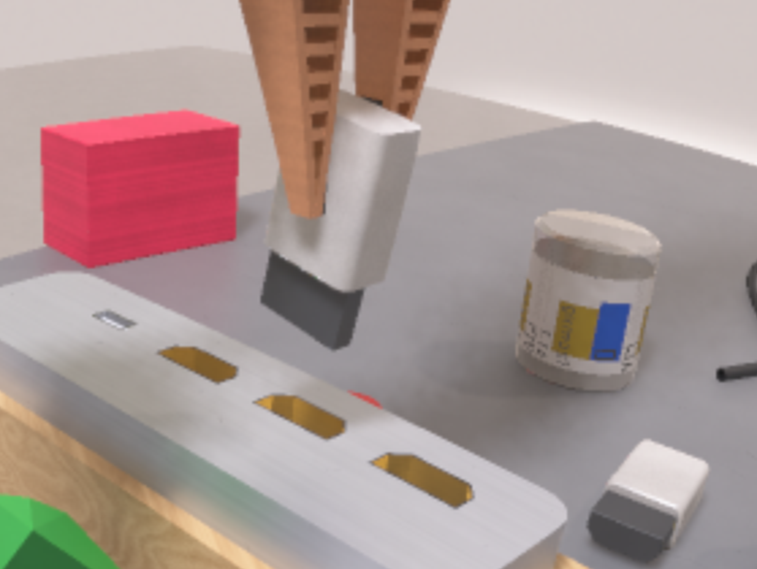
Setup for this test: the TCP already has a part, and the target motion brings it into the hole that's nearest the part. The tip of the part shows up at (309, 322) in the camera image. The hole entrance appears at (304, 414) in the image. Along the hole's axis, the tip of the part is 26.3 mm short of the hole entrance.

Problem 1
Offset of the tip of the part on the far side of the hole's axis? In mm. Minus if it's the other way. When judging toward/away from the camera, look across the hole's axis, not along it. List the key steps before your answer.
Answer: Lower end at (309, 322), hole at (304, 414)
Gap along the axis ≈ 26.3 mm
Pushed straight in, it lands at (301, 424)
Its miss has a component of 10.3 px nearer to the camera
Scale that way ≈ 1.92 px/mm
Offset = 10.3 / 1.92 = 5.4 mm
Answer: -5.4
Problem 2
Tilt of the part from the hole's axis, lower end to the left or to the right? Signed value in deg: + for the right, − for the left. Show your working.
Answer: Lower end at (309, 322)
50 mm back along its center line: (356, 115)
If it were straight, that would be at (324, 104)
The difference has a component of 31.8 px to the right
At about 4.82 px/mm, that's 31.8 / 4.82 = 6.6 mm
Its top leans asin(6.6 / 50) = 8° that way, so its lower end points to the left
Answer: -8
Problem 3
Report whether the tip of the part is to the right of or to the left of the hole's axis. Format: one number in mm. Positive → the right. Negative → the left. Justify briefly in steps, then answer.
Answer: Lower end at (309, 322), hole at (304, 414)
Gap along the axis ≈ 26.3 mm
Pushed straight in, it lands at (301, 424)
Its miss has a component of 2.3 px to the left
Scale that way ≈ 4.16 px/mm
Offset = 2.3 / 4.16 = 0.6 mm
Answer: -0.6
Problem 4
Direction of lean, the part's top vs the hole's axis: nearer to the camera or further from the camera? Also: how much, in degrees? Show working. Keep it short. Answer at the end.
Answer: If it were straight, the part would be seen about 68° from end-on
It's seen about 61° from end-on
Its top leans 68 - 61 = 7° nearer to the camera, so its lower end points further from the camera
Answer: 7 degrees nearer
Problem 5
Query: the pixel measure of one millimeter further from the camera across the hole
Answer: 1.9
